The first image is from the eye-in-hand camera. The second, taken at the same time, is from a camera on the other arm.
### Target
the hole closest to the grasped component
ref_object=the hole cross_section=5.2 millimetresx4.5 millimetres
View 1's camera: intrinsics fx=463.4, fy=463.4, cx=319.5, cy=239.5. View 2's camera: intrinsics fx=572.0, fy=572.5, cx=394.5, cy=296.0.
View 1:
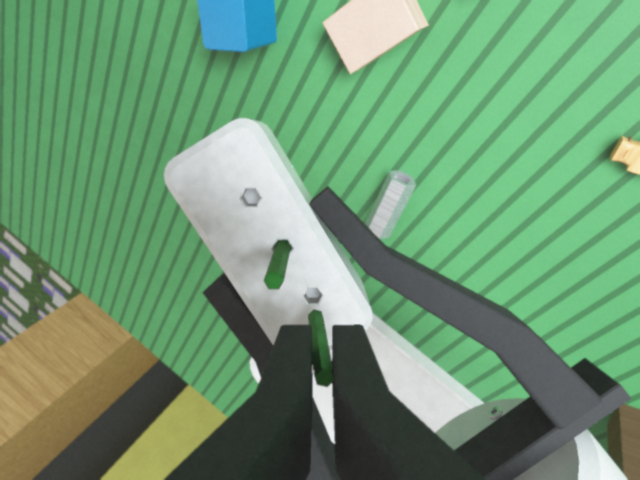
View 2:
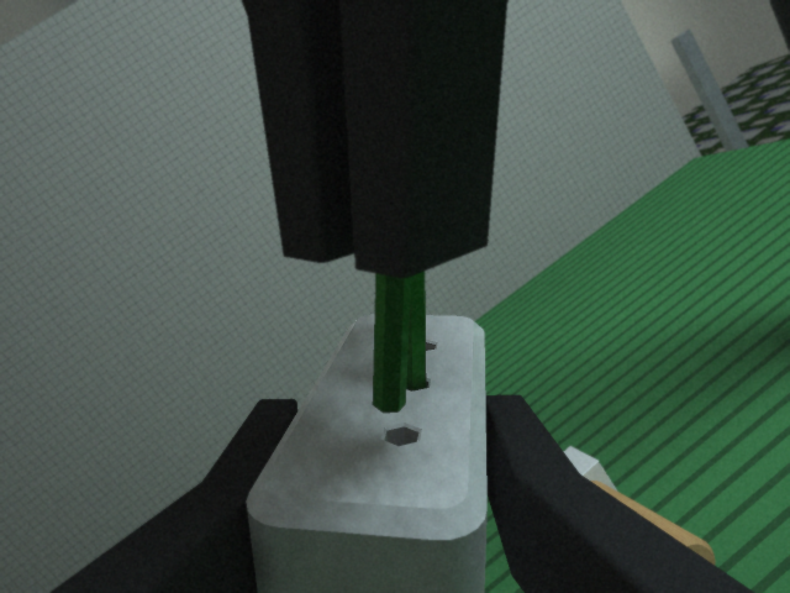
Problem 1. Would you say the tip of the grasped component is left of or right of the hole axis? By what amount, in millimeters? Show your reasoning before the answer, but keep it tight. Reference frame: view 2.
Tip at (389, 406), hole at (401, 434)
Gap along the axis ≈ 5.9 mm
Pushed straight in, it lands at (390, 446)
Its miss has a component of 11.7 px left
Scale that way ≈ 7.45 px/mm
Offset = 11.7 / 7.45 = 1.6 mm
=> left, 1.6 mm
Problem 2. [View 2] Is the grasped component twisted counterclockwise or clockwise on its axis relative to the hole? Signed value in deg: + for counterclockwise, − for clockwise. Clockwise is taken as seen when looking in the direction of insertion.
-16
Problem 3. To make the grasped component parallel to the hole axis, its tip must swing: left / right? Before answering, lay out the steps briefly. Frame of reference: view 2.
Tip at (389, 406)
10 mm back along its center line: (391, 334)
If it were straight, that would be at (386, 334)
The difference has a component of 4.7 px right
At about 8.13 px/mm, that's 4.7 / 8.13 = 0.6 mm
Its rear end leans asin(0.6 / 10) = 3° that way, so its tip points left
=> right
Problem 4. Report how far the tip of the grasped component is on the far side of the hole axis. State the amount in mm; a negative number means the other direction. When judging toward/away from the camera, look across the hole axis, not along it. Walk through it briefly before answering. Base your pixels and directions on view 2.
View 2: tip at (389, 406), hole at (401, 434)
View 1: tip at (315, 316), hole at (312, 296)
Let g be the gap along the axis, d the offset away from view 2's camera, and s the offset to the right in view 2
s ≈ -1.6 mm
In view 2 it looks 3.5 mm out along the axis: 0.85 g + 0.52 d + 0.01 s = 3.5
In view 1 it looks 5.1 mm out along the axis: 0.34 g - 0.72 d - 0.61 s = 5.1
Solving: g = 5.9 mm, d = -2.9 mm
=> -2.9
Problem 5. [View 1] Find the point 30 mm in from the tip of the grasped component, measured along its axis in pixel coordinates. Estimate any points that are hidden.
(323, 371)
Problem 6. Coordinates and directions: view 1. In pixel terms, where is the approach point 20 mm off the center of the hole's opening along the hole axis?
(312, 326)
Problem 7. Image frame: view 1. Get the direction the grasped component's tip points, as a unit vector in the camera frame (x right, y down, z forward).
[-0.06, -0.20, 0.98]
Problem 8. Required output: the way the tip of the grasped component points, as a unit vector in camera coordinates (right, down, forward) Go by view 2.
[-0.03, 0.95, 0.32]
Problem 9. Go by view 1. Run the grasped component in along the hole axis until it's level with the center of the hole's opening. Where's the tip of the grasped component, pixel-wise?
(315, 307)
